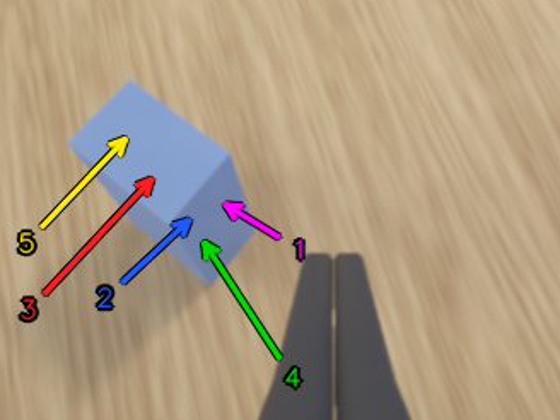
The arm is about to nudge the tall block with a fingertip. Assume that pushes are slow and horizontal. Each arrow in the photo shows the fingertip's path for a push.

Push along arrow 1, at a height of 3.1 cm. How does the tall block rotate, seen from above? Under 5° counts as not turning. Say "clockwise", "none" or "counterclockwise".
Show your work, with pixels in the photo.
The push goes from [278, 236] to [226, 205].
In the photo, it goes mostly left.
The center of mass is at [174, 192]. Projected to the push's height, it's at [180, 203].
The push's line passes above the center of mass.
Pushing left, above the center of mass, turns it counterclockwise.
Answer: counterclockwise
